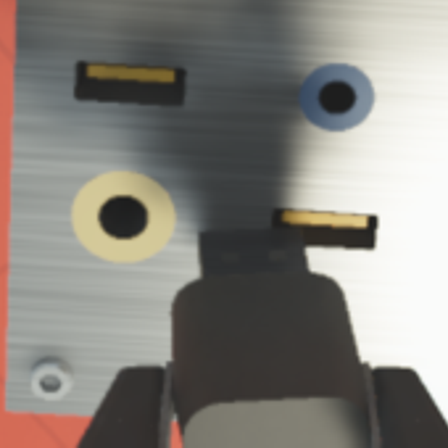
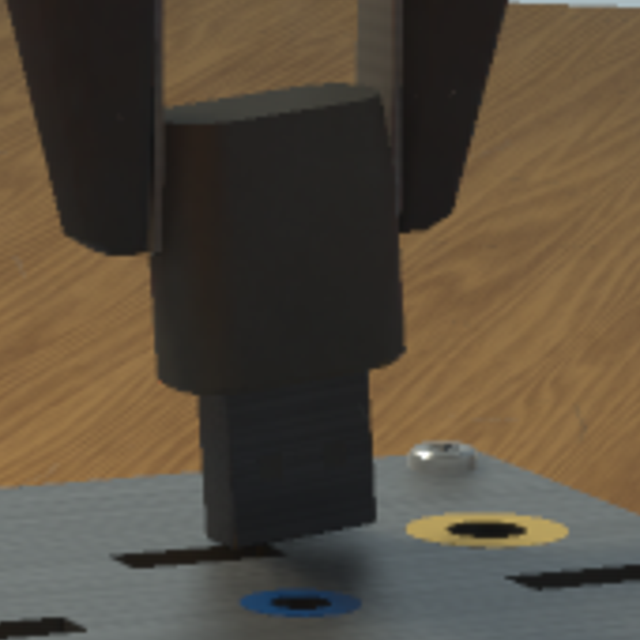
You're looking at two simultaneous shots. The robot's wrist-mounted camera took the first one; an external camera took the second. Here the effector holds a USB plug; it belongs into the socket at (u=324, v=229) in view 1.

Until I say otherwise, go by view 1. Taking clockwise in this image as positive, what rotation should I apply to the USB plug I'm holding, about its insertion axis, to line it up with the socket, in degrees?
+4°
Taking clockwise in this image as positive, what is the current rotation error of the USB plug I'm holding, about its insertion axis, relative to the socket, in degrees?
-4°
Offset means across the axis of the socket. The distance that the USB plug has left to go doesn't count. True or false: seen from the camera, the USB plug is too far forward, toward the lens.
False
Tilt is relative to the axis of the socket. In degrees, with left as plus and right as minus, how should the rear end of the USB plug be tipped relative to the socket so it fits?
+5°
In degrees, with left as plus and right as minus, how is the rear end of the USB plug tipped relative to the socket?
-5°
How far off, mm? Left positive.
8.7 mm
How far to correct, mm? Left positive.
-8.7 mm
